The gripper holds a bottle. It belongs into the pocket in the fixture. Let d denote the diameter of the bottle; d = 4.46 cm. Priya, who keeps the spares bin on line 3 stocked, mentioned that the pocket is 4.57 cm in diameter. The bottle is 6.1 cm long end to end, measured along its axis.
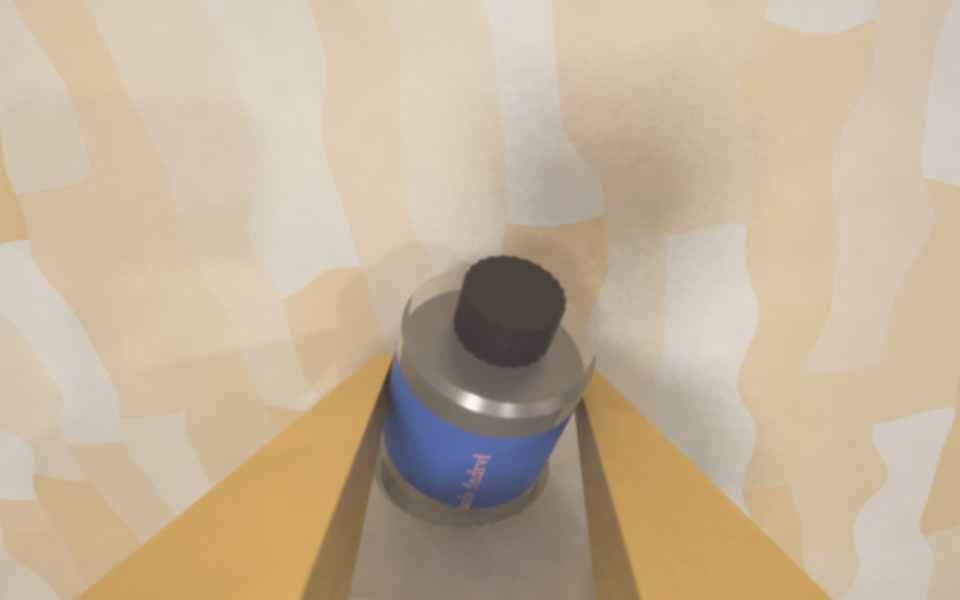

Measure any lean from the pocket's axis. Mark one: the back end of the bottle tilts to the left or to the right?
right

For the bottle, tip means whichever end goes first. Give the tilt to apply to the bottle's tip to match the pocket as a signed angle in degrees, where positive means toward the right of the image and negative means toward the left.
+10°

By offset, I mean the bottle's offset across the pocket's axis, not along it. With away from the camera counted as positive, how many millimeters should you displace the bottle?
2.2 mm

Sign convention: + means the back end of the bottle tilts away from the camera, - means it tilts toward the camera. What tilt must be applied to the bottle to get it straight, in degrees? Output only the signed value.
+18
